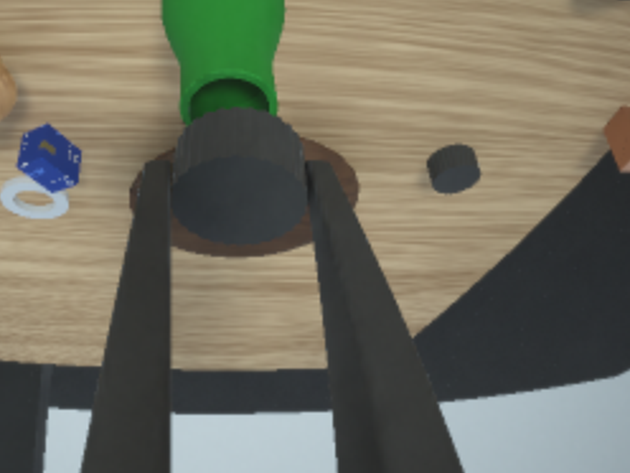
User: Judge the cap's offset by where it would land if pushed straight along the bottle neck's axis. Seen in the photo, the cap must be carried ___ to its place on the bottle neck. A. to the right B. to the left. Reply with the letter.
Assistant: B
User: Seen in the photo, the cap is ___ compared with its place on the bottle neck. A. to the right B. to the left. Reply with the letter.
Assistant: A
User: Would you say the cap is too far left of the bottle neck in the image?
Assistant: No
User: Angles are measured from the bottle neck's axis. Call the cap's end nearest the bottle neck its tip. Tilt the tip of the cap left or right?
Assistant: Left
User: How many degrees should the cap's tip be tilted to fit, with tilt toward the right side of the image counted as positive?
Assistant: -3°
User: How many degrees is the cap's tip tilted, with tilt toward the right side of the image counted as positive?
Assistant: 3°
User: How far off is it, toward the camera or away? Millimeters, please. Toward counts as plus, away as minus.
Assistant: -4 mm
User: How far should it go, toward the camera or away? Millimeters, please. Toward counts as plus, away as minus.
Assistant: +4 mm
